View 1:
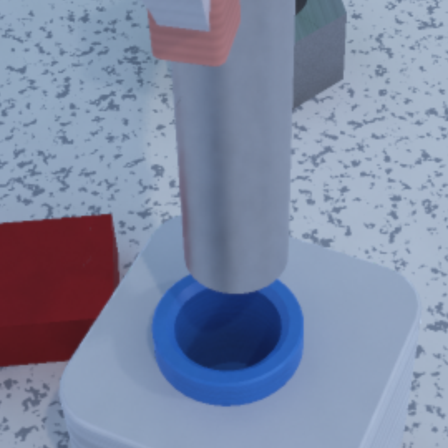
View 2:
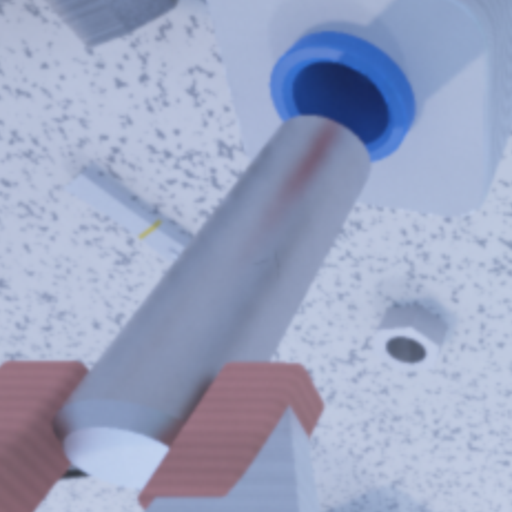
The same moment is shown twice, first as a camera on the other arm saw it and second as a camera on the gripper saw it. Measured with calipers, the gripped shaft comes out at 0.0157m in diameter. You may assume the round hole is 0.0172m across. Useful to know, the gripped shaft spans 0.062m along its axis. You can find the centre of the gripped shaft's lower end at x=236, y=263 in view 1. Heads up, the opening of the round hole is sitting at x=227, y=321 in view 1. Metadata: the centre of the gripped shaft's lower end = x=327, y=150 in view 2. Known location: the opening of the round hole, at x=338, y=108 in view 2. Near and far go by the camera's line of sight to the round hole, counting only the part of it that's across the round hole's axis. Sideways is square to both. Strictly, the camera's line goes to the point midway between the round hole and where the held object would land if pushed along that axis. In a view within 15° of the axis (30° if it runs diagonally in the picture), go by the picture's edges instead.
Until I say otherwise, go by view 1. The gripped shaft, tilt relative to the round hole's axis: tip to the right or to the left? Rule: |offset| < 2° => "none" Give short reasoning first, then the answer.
Tip at x=236, y=263
30 mm back along its center line: x=233, y=112
If it were straight, that would be at x=230, y=118
The difference has a component of 3.6 px to the right
At about 7.51 px/mm, that's 3.6 / 7.51 = 0.5 mm
Its rear end leans asin(0.5 / 30) = 1° that way, so its tip points to the left
Final answer: none
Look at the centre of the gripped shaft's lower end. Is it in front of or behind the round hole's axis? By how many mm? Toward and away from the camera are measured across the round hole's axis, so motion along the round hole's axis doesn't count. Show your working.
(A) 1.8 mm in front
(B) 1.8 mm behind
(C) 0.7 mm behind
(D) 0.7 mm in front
View 1: tip at x=236, y=263, round hole at x=227, y=321
View 2: tip at x=327, y=150, round hole at x=338, y=108
Let g be the gap along the axis, d the offset away from view 1's camera, and s the offset to the right in view 1
s ≈ 1.8 mm
In view 1 it looks 8.8 mm out along the axis: 0.6 g + 0.8 d - 0.01 s = 8.8
In view 2 it looks 7.0 mm out along the axis: 0.61 g - 0.69 d + 0.38 s = 7.0
Solving: g = 12.3 mm, d = 1.8 mm
Final answer: B
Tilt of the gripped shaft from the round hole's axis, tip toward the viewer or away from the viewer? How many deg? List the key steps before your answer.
Tip at x=236, y=263
30 mm back along its center line: x=233, y=112
If it were straight, that would be at x=230, y=118
The difference has a component of 5.3 px away from the viewer
At about 5.15 px/mm, that's 5.3 / 5.15 = 1.0 mm
Its rear end leans asin(1.0 / 30) = 2° that way, so its tip points toward the viewer
Final answer: 2° toward
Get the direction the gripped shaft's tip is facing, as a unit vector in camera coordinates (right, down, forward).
[0.01, 0.68, 0.74]
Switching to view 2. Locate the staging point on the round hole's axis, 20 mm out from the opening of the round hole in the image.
x=292, y=168
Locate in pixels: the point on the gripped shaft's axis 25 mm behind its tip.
x=267, y=243
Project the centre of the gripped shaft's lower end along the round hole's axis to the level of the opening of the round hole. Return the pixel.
x=352, y=114
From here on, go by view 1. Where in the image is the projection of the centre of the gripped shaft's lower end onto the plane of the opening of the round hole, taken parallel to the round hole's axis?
x=238, y=312
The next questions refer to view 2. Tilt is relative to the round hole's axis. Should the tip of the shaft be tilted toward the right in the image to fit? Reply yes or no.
yes
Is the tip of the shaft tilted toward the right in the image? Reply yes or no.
no
